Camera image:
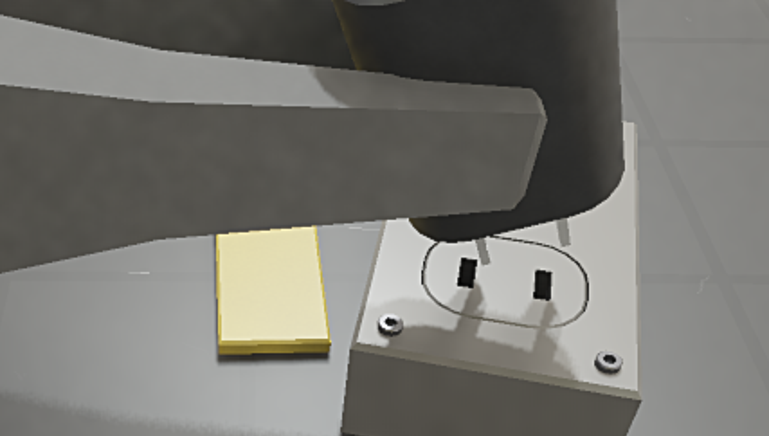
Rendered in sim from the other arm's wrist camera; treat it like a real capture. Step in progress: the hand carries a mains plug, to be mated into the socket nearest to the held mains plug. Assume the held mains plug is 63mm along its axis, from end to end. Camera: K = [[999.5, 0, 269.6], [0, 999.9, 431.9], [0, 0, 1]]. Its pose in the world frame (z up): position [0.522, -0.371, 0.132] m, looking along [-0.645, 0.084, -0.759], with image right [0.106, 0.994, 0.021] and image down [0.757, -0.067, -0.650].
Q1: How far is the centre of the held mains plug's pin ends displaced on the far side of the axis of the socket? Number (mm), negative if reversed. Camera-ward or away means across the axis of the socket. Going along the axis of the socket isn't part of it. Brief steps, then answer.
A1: Tip at (522, 241), socket at (504, 278)
Gap along the axis ≈ 7.5 mm
Pushed straight in, it lands at (513, 276)
Its miss has a component of 3.9 px further from the camera
Scale that way ≈ 3.8 px/mm
Offset = 3.9 / 3.8 = 1.0 mm
=> 1.0
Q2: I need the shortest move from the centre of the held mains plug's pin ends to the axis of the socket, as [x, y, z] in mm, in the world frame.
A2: [0.4, -1.6, 0.0]
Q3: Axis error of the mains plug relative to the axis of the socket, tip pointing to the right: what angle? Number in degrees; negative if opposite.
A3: 15
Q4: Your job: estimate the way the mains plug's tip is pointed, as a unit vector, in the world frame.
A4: [-0.18, 0.37, -0.91]
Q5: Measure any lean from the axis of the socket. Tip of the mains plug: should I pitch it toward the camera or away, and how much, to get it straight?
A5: Toward, 19°
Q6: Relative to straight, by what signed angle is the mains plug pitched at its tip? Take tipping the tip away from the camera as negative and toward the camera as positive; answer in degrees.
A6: -19°
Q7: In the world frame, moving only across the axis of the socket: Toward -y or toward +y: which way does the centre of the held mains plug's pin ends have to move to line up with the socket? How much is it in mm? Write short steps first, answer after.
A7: Move to the right ≈ -1.3 mm, along [0.41, 0.91, 0.00]
Move further from the camera ≈ -1.0 mm, along [-0.91, 0.41, 0.00]
y: -1.3 × 0.91 + -1.0 × 0.41 = -1.6 mm
=> -y, 1.6 mm
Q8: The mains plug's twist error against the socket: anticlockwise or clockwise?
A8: The twist error is anticlockwise.
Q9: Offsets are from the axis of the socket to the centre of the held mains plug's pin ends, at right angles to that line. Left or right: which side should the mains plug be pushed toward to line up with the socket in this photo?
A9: left
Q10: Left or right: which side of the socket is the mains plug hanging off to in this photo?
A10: right
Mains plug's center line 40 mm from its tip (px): (486, 58)
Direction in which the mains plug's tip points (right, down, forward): [0.33, 0.43, 0.84]
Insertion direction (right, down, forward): [-0.02, 0.65, 0.76]
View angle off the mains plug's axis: 37 deg
